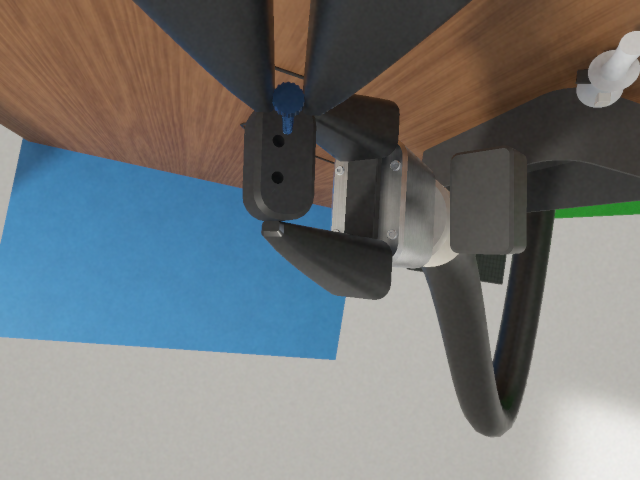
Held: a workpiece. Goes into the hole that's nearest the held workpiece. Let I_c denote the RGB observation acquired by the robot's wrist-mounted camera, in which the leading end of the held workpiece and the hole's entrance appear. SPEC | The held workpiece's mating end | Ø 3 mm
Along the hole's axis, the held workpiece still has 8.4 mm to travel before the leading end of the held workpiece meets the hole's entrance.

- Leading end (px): [287, 129]
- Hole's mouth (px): [278, 141]
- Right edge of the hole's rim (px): [284, 141]
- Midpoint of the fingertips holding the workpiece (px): [288, 97]
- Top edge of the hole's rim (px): [278, 134]
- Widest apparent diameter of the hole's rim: 13 px
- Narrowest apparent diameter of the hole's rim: 12 px
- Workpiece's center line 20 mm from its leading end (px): [288, 104]
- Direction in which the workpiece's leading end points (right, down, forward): [-0.10, -0.01, 1.00]
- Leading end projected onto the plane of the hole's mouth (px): [278, 136]
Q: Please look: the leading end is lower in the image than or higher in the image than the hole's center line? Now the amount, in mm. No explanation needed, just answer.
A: Higher, 1 mm
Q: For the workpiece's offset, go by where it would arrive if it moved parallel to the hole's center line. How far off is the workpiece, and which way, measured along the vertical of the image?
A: 1 mm toward the top
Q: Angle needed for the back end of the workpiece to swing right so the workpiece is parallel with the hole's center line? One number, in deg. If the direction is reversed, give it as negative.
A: 18
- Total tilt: 18°
